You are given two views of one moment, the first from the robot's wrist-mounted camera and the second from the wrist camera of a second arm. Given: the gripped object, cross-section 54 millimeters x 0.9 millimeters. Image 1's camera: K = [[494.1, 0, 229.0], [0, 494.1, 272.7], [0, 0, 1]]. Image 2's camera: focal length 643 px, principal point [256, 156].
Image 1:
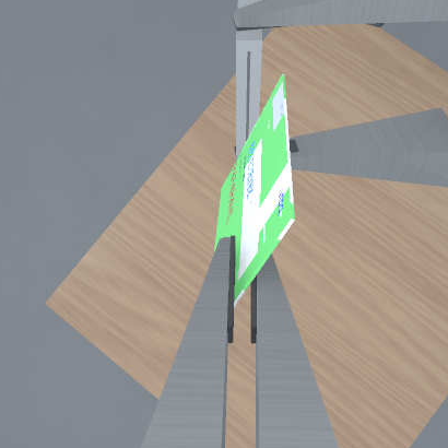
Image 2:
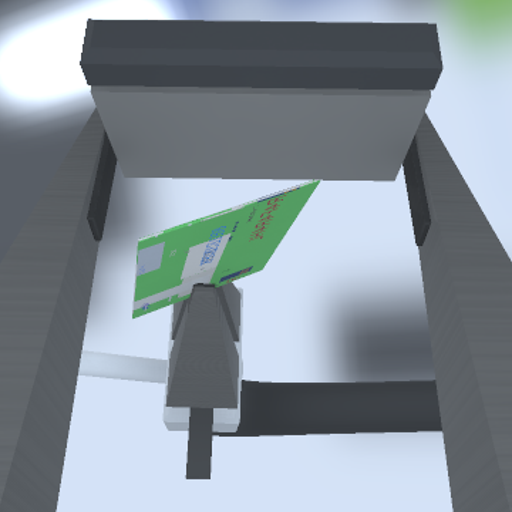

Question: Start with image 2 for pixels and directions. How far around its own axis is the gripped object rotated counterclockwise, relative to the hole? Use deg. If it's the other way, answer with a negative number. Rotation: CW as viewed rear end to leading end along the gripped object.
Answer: -25
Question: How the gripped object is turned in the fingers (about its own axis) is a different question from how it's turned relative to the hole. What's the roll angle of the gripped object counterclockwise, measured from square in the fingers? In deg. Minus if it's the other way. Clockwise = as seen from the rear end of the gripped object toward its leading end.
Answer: -25
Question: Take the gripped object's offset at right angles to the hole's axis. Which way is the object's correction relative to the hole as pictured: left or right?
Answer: Right
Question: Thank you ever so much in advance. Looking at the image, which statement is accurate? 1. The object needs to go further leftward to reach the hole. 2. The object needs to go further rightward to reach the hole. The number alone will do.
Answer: 2
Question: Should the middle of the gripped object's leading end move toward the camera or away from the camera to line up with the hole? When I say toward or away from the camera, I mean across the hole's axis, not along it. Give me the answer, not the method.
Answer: Away
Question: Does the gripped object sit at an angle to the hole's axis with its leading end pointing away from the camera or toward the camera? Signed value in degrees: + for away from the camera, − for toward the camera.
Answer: -1
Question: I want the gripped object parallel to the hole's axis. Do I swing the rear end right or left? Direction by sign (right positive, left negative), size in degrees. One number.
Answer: 11
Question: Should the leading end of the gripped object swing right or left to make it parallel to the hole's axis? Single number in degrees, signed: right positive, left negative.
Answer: -11
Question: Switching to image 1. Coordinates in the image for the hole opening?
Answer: [247, 110]
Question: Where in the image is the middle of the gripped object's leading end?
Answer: [250, 136]
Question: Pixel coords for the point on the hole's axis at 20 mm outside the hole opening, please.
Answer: [247, 140]
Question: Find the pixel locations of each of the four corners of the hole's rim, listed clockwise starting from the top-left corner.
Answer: [247, 54], [250, 54], [248, 157], [245, 157]
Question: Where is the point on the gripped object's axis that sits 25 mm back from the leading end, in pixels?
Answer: [248, 170]
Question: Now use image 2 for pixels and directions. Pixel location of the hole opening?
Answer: [259, 160]
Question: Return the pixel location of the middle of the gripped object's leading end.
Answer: [234, 208]
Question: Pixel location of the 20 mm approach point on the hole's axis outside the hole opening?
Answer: [259, 195]
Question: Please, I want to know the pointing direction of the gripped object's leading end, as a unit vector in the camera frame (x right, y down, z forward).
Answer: [0.19, -0.45, -0.87]
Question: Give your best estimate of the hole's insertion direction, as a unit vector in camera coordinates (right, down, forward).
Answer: [0.00, -0.48, -0.88]
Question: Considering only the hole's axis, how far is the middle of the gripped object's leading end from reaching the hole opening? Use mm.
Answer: 25.5 mm
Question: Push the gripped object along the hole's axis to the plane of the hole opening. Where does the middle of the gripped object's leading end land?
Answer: [231, 164]
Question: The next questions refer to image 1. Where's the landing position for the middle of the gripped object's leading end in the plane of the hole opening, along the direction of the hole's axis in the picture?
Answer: [250, 97]
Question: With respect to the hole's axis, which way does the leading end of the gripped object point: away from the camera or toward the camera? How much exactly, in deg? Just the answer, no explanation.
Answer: 11° away
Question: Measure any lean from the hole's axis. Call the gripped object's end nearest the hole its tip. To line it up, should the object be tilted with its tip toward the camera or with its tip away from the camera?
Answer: Tilt it 11° with its tip toward the camera.
